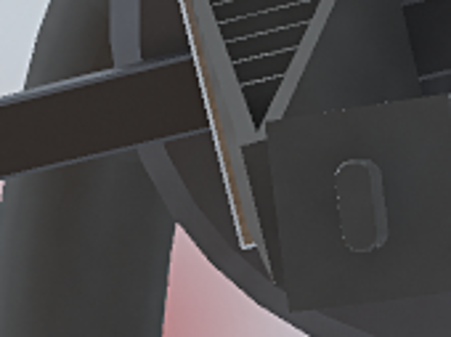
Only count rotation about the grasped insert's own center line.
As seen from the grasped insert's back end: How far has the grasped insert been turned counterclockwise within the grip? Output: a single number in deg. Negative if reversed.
4.6
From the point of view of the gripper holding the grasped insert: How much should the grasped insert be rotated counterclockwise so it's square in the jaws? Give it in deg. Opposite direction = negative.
-4.6
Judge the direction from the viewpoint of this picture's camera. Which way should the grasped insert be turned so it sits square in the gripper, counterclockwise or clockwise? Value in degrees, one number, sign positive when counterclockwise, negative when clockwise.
4.6
